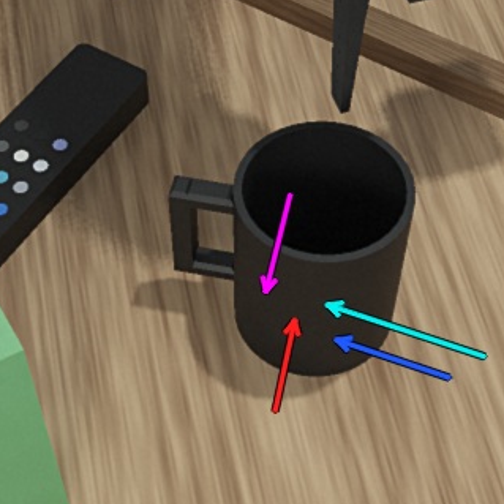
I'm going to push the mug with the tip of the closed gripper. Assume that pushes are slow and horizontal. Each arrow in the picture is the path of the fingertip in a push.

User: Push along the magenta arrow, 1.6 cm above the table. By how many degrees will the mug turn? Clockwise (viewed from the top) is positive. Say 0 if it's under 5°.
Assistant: -27
